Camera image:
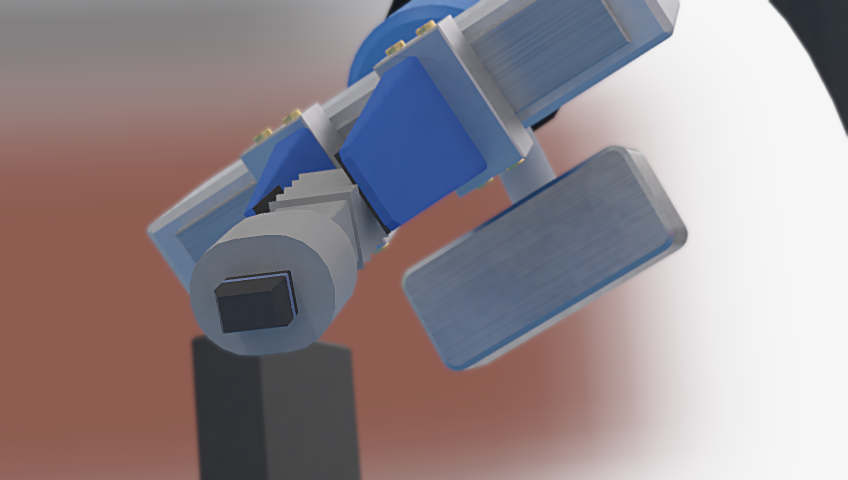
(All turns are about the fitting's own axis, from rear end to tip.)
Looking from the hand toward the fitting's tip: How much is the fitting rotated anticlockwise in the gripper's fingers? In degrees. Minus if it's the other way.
24
